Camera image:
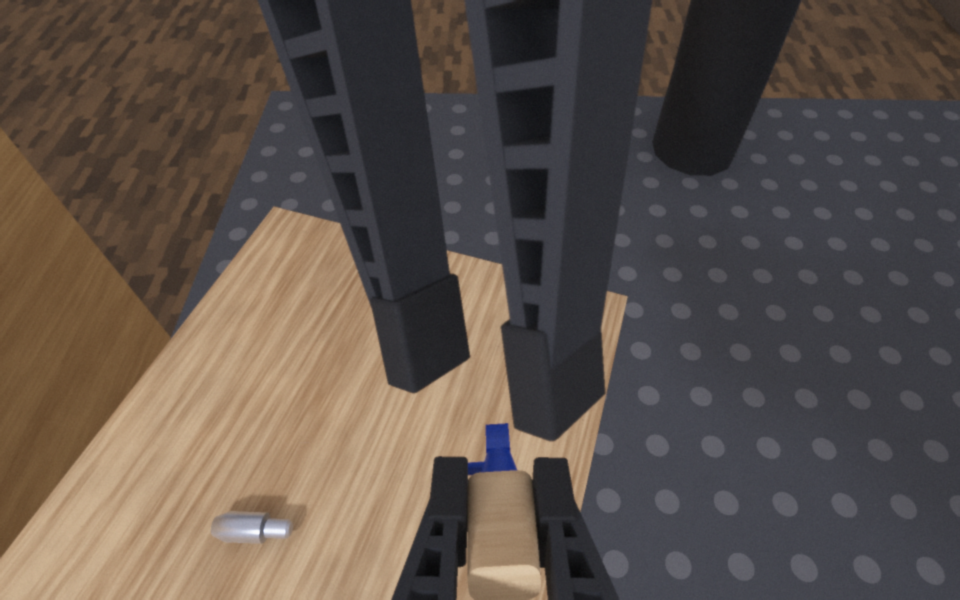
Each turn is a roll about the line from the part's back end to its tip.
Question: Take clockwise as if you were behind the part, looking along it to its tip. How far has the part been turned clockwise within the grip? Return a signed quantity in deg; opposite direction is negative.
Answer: -5
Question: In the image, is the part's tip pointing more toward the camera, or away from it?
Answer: away
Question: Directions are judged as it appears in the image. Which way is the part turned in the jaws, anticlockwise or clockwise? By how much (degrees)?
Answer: 5° anticlockwise
